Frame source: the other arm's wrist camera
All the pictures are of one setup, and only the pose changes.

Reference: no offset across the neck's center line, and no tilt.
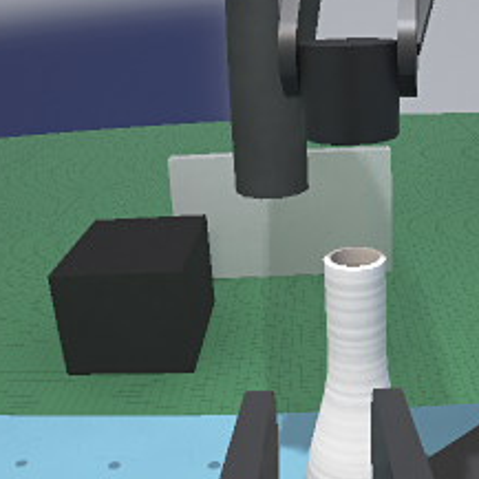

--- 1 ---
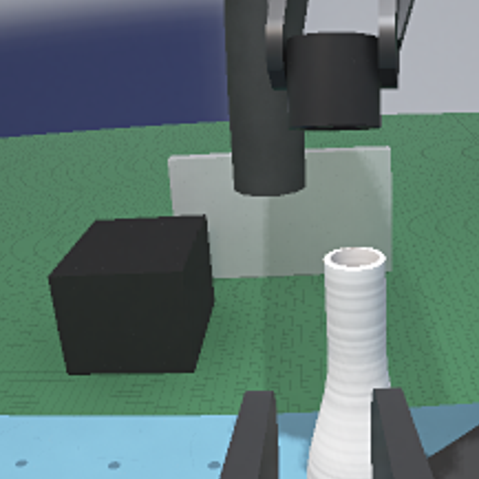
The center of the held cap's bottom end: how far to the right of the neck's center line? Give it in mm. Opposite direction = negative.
-2.9
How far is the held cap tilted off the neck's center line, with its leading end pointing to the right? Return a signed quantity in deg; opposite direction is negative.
-1
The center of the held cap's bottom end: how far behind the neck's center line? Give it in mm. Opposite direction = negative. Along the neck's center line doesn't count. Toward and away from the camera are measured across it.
5.1
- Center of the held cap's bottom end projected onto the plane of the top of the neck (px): (338, 247)
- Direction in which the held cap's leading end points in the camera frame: [0.01, 0.99, 0.12]

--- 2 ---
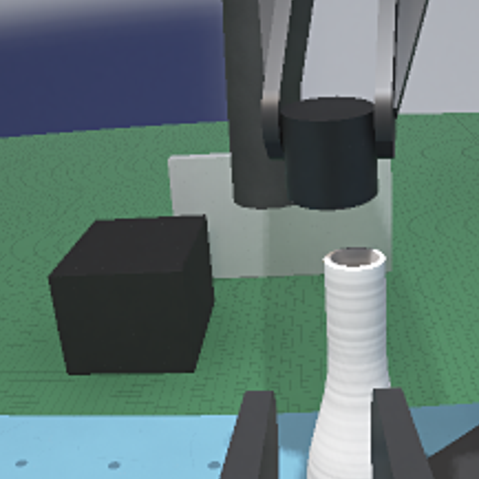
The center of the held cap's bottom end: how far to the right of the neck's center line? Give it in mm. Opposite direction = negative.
-3.6
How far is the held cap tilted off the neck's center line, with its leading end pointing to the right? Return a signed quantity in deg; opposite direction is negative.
1
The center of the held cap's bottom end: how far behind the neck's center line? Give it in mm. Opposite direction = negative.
5.2
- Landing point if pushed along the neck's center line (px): (334, 247)
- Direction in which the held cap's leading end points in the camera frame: [0.05, 0.90, 0.43]

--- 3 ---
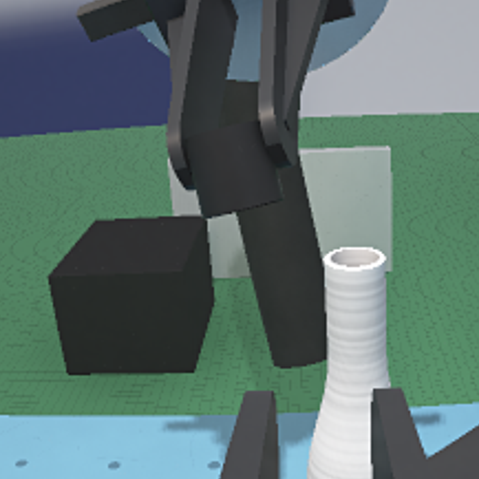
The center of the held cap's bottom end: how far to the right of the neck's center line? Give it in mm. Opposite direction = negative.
-20.3
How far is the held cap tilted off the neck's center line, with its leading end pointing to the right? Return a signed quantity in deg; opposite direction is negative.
10
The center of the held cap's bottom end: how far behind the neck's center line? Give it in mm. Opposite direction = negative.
16.1
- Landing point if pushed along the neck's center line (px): (245, 234)
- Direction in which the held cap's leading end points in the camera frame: [0.23, 0.97, 0.11]

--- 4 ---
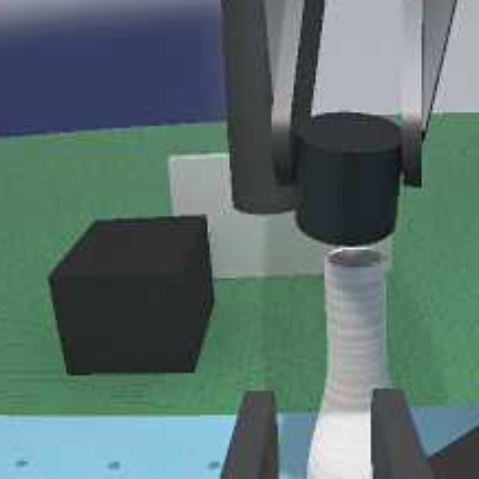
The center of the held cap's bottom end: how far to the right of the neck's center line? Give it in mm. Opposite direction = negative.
-1.4
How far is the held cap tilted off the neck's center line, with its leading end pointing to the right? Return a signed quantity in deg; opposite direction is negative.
-5
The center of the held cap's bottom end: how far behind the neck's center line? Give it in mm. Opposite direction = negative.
-8.7
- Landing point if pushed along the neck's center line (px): (347, 276)
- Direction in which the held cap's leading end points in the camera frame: [-0.06, 0.85, 0.52]

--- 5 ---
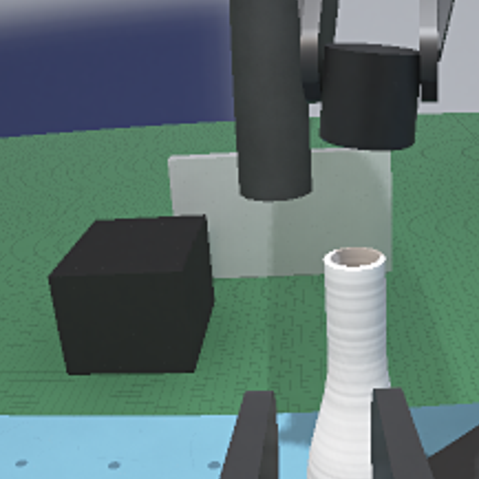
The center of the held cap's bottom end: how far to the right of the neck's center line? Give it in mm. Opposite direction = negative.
2.6
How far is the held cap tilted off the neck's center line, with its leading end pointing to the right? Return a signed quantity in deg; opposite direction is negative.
-6
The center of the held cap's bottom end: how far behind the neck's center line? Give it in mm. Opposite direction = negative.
2.1
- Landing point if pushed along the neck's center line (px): (369, 252)
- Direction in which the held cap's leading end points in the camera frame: [-0.07, 0.93, 0.36]

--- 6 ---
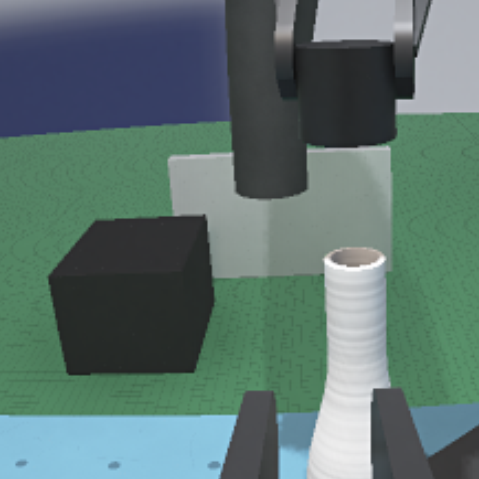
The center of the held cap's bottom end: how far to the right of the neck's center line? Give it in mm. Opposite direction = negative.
-0.5
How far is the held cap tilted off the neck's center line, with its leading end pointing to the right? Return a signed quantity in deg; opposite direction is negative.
0
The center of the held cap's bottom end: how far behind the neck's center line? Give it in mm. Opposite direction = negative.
-0.3
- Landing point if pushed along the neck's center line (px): (351, 258)
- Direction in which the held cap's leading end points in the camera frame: [0.03, 0.94, 0.35]

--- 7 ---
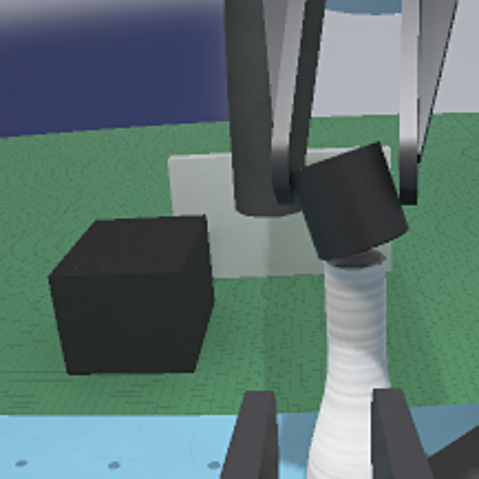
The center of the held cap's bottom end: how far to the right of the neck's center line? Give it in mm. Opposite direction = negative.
1.8
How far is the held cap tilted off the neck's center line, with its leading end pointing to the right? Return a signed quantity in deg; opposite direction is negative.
17
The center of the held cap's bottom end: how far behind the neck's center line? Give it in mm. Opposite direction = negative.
-3.4
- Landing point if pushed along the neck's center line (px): (364, 264)
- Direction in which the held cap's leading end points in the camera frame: [0.33, 0.94, 0.14]
